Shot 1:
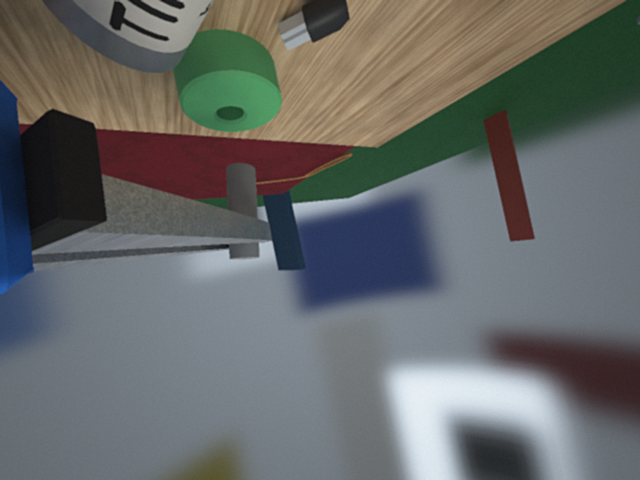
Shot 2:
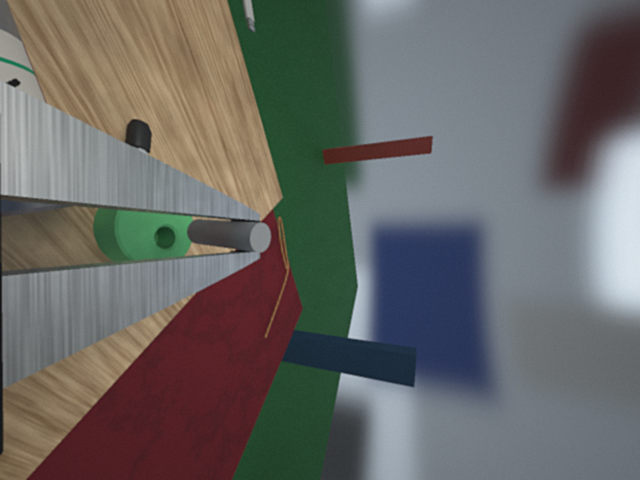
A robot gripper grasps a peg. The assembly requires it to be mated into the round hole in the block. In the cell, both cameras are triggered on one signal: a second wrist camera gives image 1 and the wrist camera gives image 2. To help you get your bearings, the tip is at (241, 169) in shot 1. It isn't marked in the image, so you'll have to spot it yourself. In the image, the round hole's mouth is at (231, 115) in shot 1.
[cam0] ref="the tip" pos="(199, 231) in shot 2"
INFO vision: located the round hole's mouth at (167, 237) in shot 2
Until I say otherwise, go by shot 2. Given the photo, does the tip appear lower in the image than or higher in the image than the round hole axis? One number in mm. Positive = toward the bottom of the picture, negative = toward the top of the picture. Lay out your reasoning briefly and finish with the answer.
Tip at (199, 231), round hole at (167, 237)
Gap along the axis ≈ 42.8 mm
Pushed straight in, it lands at (158, 231)
Its miss has a component of 5.9 px toward the top of the picture
Scale that way ≈ 1.21 px/mm
Offset = 5.9 / 1.21 = 4.9 mm
=> -4.9

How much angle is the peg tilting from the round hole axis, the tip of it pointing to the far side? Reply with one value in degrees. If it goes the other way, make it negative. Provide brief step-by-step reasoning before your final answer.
If it were straight, the peg would be seen about 44° from end-on
It's seen about 35° from end-on
Its rear end leans 44 - 35 = 9° to the near side, so its tip points to the far side
=> 9

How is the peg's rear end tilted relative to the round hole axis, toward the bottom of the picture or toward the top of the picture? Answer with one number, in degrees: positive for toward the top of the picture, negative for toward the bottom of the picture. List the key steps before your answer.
Tip at (199, 231)
50 mm back along its center line: (248, 236)
If it were straight, that would be at (256, 231)
The difference has a component of 5.2 px toward the bottom of the picture
At about 1.5 px/mm, that's 5.2 / 1.5 = 3.5 mm
Its rear end leans asin(3.5 / 50) = 4° that way, so its tip points toward the top of the picture
=> -4

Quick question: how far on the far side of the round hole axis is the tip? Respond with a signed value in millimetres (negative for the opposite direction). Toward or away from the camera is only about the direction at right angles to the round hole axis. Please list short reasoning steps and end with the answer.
Shot 2: tip at (199, 231), round hole at (167, 237)
Shot 1: tip at (241, 169), round hole at (231, 115)
Let g be the gap along the axis, d the offset away from shot 2's camera, and s the offset downward in shot 2
s ≈ -4.9 mm
In shot 2 it looks 20.2 mm out along the axis: 0.62 g + 0.79 d + 0.01 s = 20.2
In shot 1 it looks 32.4 mm out along the axis: 0.86 g + 0.4 d + 0.3 s = 32.4
Solving: g = 43.2 mm, d = -8.3 mm
=> -8.3
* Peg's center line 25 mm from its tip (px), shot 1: (242, 204)
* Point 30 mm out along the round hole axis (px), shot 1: (239, 156)
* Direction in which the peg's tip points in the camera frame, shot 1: [-0.08, -0.99, 0.13]
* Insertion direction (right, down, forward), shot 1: [-0.21, -0.98, 0.01]
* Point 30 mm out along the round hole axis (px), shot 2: (194, 237)
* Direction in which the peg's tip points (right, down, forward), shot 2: [-0.88, -0.08, 0.47]
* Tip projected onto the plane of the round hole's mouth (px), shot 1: (228, 108)

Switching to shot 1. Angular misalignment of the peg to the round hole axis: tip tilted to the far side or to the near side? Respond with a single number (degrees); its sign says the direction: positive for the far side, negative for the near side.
5

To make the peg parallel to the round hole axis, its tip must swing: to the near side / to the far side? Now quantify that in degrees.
Near side, 5°
